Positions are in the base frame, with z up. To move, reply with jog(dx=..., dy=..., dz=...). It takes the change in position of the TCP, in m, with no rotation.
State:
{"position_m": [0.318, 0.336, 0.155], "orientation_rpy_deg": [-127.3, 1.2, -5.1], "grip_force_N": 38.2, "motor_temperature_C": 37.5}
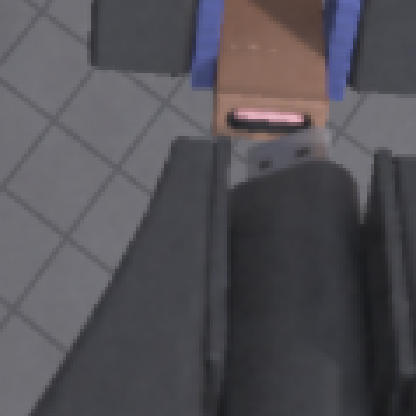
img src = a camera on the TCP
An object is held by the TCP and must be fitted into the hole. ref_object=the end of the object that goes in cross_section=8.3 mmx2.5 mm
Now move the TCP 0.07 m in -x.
jog(dx=-0.070, dy=0.000, dz=0.000)
